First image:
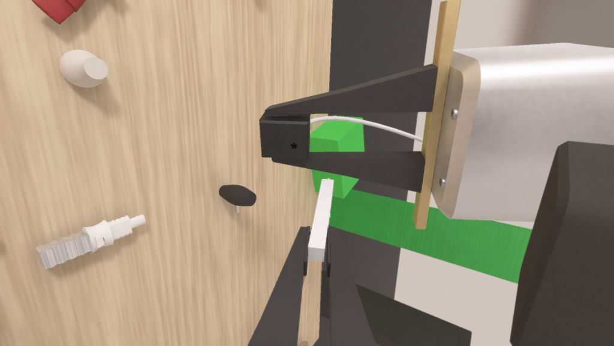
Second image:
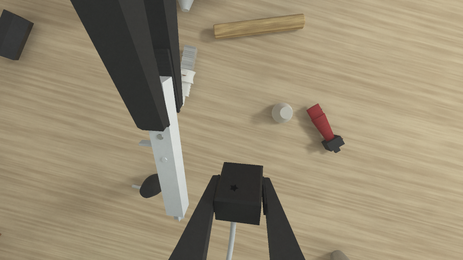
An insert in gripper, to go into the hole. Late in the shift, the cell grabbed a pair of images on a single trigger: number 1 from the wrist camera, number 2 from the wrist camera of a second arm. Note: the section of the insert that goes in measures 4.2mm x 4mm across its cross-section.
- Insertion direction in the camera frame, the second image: [0.01, 0.83, 0.55]
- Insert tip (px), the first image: (328, 180)
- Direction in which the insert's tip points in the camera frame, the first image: [0.14, -0.47, 0.87]
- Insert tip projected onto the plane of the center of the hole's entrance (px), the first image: (328, 179)
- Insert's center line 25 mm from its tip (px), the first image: (324, 205)
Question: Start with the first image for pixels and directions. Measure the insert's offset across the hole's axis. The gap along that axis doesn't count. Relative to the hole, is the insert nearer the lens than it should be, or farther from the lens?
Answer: Farther
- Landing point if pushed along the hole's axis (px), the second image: (179, 218)
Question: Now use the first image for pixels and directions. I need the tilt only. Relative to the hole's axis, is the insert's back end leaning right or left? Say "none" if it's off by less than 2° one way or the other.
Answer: Left
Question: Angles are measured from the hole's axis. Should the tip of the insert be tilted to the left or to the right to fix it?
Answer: The tip should be tilted to the left.
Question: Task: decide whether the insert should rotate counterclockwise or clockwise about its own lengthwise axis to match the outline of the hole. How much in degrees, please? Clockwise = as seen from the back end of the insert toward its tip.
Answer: Can't tell exactly from this view: probably between 11.0° clockwise and 20.0° counterclockwise. I'd look again from closer, or from another side.
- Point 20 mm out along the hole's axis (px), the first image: (289, 162)
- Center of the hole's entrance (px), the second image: (233, 187)
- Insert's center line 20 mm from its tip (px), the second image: (173, 181)
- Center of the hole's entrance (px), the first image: (294, 146)
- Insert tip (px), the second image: (179, 217)
